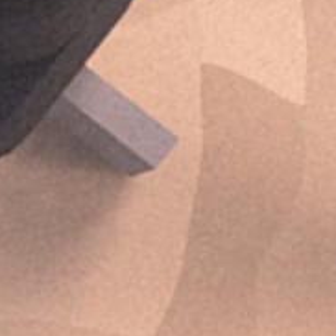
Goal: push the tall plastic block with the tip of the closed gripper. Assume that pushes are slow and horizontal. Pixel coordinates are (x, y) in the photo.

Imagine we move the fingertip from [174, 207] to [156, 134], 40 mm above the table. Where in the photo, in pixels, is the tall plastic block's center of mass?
[103, 122]

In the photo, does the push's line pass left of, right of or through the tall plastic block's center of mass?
Right of it

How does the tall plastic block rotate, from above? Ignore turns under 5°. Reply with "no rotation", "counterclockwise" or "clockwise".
counterclockwise
